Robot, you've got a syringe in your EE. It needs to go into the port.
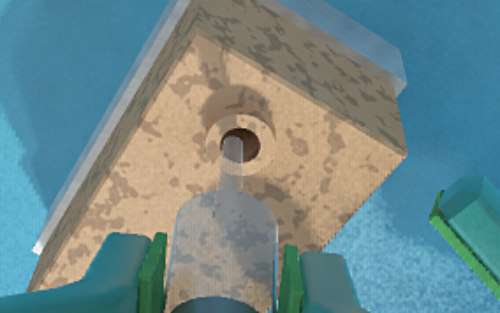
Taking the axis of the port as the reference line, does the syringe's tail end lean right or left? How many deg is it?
Right, 1°

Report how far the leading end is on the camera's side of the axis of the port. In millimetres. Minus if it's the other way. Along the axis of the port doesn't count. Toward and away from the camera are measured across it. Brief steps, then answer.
Leading end at (233, 144), port at (240, 145)
Gap along the axis ≈ 0.6 mm
Pushed straight in, it lands at (233, 142)
Its miss has a component of 3.1 px closer to the camera
Scale that way ≈ 5.66 px/mm
Offset = 3.1 / 5.66 = 0.5 mm
Final answer: +0.5

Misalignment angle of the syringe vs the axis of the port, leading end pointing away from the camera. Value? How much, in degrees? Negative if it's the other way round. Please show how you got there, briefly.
If it were straight, the syringe would be seen about 30° from end-on
It's seen about 36° from end-on
Its tail end leans 36 - 30 = 6° farther from the camera, so its leading end points closer to the camera
Final answer: -6
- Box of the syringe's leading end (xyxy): [223, 135, 243, 152]
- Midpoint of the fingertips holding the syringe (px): (220, 298)
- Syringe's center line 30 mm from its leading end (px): (220, 284)
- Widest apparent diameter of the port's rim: 41 px
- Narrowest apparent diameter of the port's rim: 35 px
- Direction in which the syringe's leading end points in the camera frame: [0.08, -0.71, 0.70]
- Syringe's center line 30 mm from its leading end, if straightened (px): (220, 264)
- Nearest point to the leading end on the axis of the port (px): (239, 147)
